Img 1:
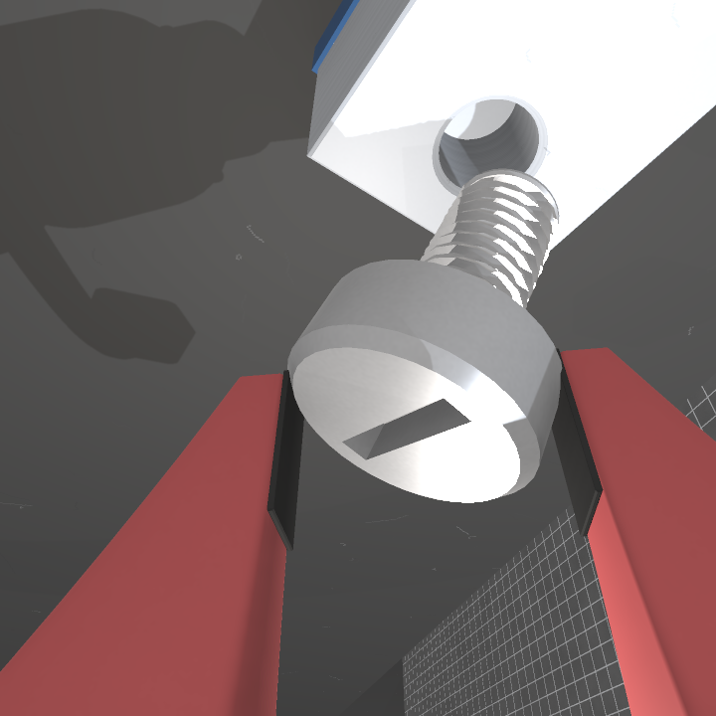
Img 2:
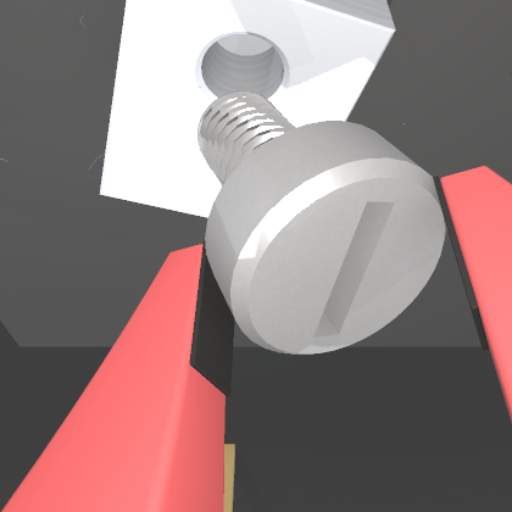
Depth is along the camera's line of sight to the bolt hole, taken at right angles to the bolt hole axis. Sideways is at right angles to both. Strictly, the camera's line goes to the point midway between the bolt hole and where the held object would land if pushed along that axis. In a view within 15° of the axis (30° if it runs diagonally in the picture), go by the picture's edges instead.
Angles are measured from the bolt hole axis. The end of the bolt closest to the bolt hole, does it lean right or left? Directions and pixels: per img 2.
It leans left.

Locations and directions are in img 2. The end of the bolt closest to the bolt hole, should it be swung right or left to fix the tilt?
It should be swung right.

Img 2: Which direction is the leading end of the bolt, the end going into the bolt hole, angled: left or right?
left

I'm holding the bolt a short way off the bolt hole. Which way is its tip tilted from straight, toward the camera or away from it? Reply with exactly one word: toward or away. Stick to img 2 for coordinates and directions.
away

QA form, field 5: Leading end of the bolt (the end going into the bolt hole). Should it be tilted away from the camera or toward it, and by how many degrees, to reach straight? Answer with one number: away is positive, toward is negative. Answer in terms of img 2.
-15°
